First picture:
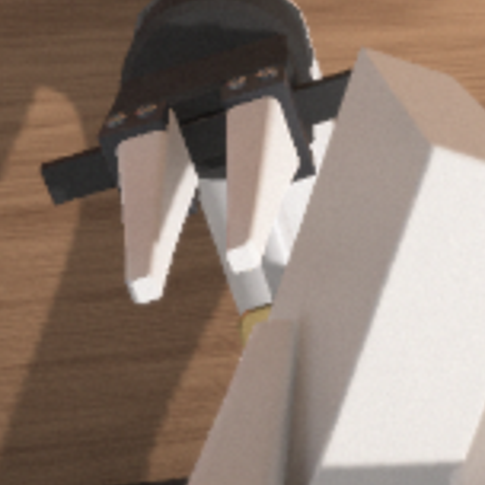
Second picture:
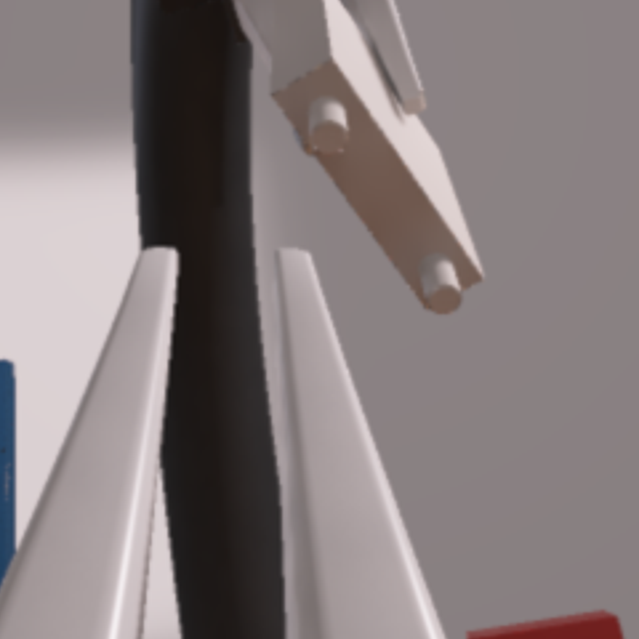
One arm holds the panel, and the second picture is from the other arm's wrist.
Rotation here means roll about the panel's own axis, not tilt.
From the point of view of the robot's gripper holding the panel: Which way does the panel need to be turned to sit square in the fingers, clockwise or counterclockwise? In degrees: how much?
18° counterclockwise

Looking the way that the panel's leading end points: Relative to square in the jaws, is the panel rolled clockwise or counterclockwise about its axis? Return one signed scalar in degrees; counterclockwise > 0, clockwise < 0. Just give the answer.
-18
